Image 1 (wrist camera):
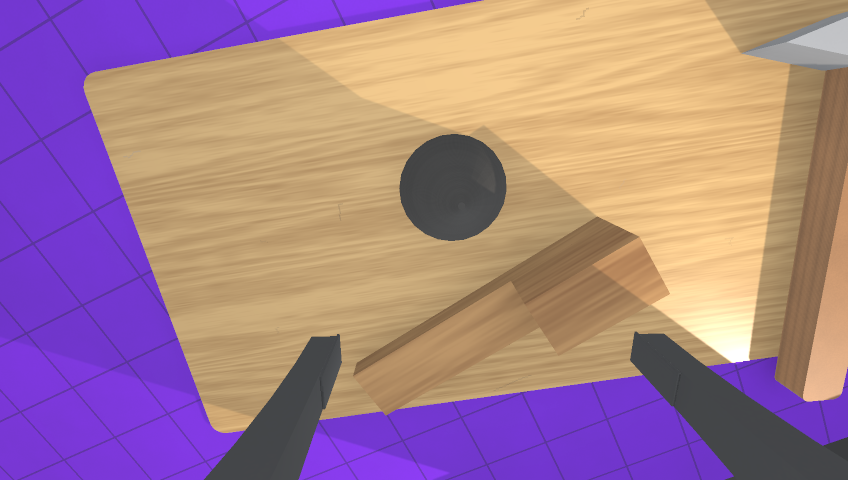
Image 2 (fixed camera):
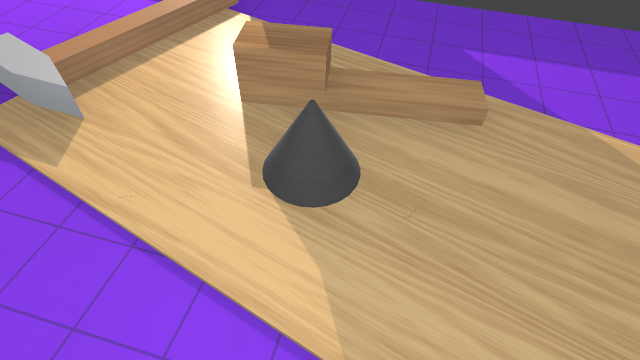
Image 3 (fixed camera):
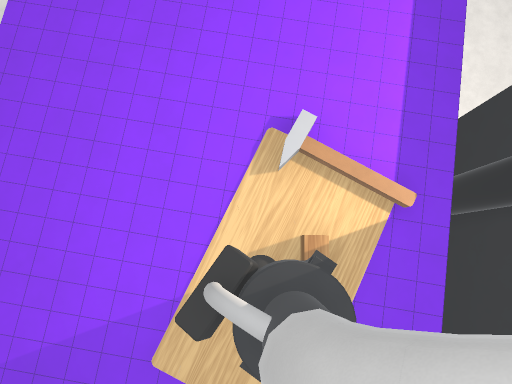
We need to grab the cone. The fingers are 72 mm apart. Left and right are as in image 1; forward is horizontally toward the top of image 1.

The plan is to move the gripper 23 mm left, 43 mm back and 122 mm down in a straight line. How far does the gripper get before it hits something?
About 75 mm
